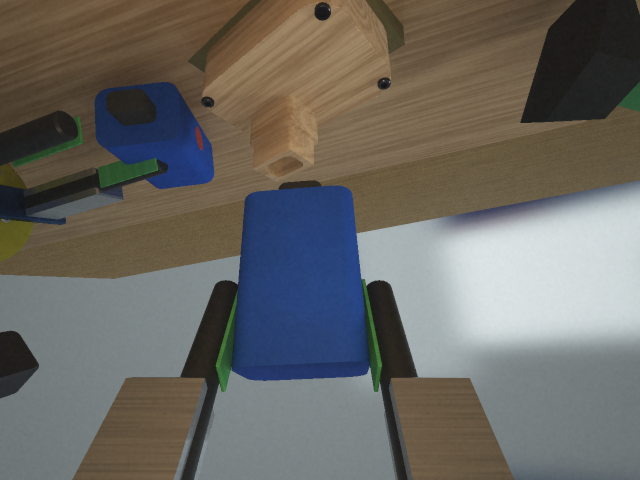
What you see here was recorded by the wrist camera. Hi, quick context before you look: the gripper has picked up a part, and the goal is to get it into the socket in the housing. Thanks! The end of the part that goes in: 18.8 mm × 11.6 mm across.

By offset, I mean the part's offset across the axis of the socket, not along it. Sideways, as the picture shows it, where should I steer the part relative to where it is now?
Further left

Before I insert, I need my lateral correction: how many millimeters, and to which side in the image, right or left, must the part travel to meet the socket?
8.1 mm, left

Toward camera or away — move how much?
9.3 mm away from the camera.

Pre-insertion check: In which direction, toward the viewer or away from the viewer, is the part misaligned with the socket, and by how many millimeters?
Toward the viewer, 9.3 mm

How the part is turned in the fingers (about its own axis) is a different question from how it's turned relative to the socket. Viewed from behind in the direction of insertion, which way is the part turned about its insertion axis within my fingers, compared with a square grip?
Anticlockwise

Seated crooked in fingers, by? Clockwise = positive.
-5°

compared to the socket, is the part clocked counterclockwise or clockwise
clockwise

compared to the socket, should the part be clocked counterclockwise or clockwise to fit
counterclockwise

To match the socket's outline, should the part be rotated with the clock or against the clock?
against

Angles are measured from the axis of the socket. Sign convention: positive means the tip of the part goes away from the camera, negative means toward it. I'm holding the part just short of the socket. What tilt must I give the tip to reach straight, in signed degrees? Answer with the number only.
-10

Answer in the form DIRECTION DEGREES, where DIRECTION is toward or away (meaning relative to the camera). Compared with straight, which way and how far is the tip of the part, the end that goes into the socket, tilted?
away 10

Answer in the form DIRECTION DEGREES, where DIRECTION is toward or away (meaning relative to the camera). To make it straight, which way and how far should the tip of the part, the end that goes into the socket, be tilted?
toward 10
